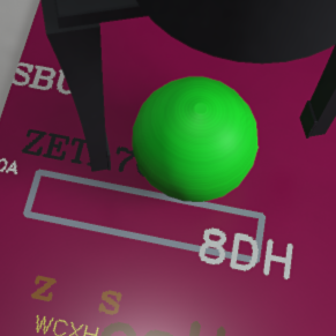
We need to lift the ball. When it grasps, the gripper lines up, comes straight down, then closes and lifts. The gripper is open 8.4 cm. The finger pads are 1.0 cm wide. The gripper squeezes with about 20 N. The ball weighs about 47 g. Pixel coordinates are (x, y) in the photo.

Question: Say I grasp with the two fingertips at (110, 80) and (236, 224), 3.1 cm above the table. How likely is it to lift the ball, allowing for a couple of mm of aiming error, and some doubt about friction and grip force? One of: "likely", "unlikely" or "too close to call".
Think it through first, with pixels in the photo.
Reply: Way in: clear.
The fingers overlap it by 2.1 cm from their tips.
Width at the pads: 4.8 cm
Once gripped, the pads press on it about 20° from head-on.
Weight: about 47 g
Center of mass: (194, 139), 1.3 cm horizontally from the middle of where it's gripped
The pads can hold that.
Answer: likely
